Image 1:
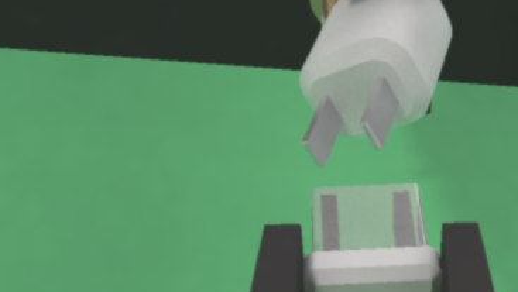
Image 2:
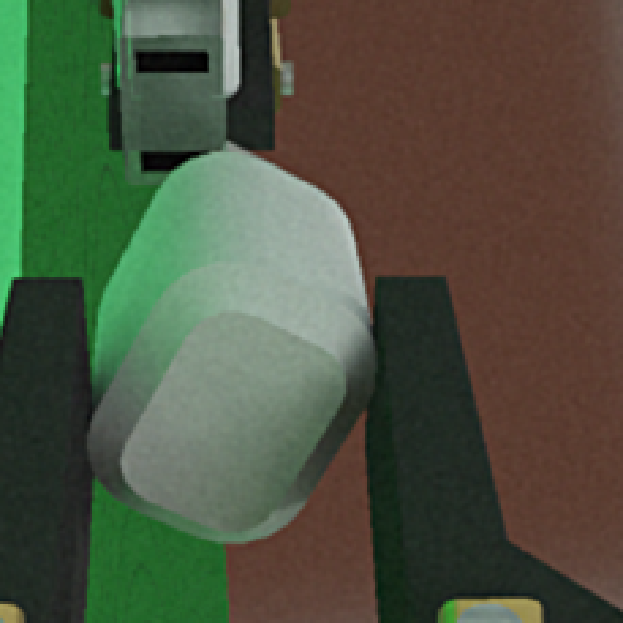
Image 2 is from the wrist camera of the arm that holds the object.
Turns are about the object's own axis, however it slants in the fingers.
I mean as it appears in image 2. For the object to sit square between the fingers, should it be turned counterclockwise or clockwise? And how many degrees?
counterclockwise, 28.0°

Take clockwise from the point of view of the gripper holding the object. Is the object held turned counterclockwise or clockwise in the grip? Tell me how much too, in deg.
clockwise, 28.0°

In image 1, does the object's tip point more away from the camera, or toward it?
toward
